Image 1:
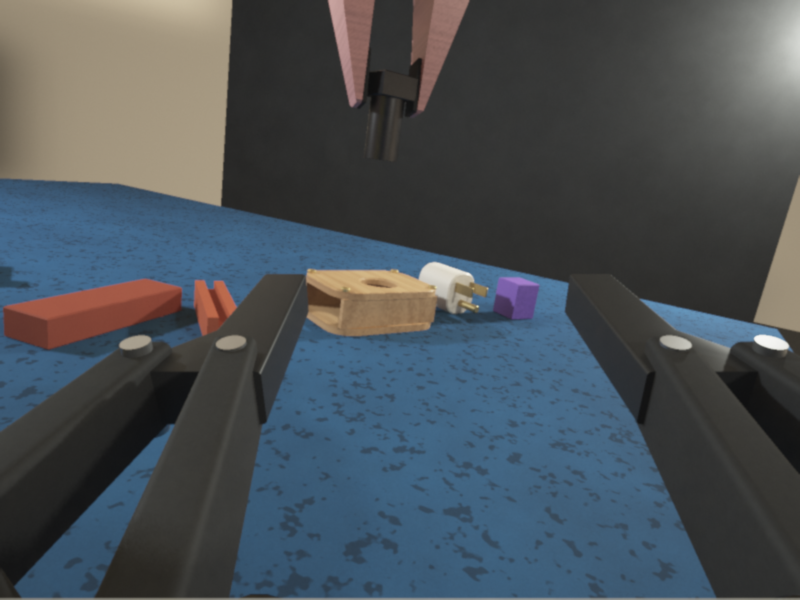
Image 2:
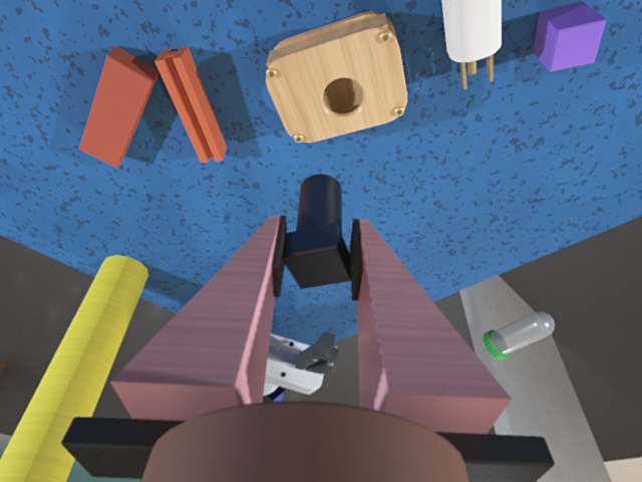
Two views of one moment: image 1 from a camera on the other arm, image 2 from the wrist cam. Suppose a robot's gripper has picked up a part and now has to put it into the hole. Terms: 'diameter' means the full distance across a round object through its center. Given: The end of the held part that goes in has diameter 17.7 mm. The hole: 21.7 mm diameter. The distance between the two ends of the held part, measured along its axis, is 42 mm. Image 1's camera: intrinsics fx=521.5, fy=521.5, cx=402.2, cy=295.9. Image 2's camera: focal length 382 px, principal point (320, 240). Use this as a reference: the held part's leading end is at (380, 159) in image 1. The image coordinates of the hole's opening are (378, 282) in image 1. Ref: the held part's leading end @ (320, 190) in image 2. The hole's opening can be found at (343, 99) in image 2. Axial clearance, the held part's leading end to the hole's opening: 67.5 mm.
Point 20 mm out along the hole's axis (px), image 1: (383, 248)
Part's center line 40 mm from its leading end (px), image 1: (390, 79)
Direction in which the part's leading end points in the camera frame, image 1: [-0.14, 0.96, 0.24]
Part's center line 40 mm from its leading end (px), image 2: (317, 265)
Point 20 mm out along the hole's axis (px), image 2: (343, 119)
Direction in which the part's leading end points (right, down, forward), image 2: [0.03, -0.74, 0.67]
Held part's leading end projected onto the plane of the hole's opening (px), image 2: (324, 108)
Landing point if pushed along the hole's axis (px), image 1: (364, 283)

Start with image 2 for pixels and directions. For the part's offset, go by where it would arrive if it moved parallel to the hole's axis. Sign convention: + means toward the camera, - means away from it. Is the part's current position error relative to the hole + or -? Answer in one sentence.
The error is -.

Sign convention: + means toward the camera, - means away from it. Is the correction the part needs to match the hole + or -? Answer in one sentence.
The correction is +.

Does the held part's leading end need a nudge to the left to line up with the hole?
No

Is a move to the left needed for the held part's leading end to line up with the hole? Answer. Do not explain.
No
